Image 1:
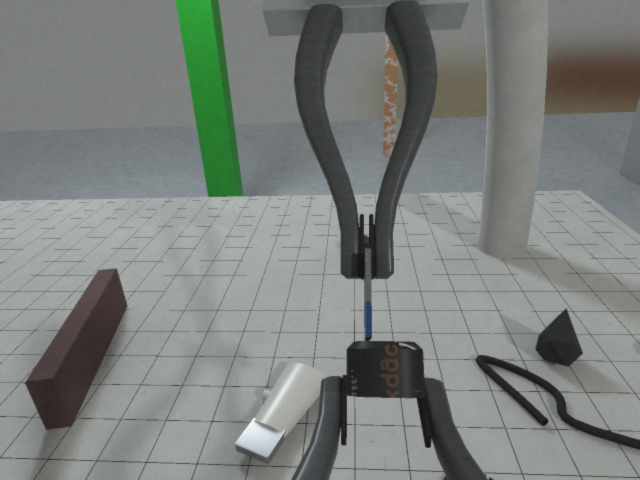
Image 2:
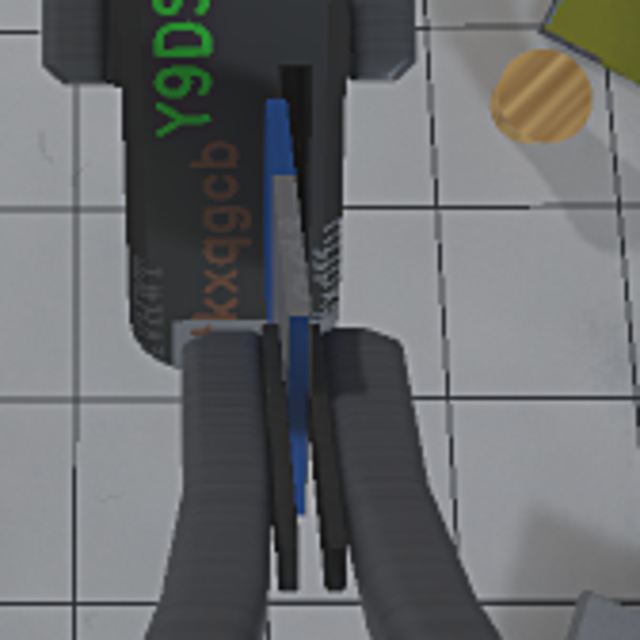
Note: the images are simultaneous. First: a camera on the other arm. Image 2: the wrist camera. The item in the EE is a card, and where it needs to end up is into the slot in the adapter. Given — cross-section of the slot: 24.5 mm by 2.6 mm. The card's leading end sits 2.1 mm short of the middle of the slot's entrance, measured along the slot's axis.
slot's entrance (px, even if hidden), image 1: [362, 345]
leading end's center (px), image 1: [368, 339]
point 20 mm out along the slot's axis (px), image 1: [361, 290]
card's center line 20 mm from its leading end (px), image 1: [367, 286]
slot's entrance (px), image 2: [294, 166]
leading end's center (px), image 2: [274, 193]
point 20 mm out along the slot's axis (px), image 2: [309, 294]
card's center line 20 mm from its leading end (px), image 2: [287, 324]
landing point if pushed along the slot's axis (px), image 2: [273, 181]
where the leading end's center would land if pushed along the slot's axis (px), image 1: [368, 345]
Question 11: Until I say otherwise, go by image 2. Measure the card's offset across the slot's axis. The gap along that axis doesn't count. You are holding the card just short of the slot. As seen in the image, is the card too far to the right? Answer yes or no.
No
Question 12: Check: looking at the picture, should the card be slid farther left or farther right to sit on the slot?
Farther right
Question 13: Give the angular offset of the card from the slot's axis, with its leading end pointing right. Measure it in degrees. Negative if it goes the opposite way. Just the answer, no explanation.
0
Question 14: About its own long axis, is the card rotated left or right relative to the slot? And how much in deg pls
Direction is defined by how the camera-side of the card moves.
0°
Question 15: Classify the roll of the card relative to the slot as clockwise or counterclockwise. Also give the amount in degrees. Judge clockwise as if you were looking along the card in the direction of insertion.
0°
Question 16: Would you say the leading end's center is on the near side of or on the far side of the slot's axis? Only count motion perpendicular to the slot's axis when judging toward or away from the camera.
far side
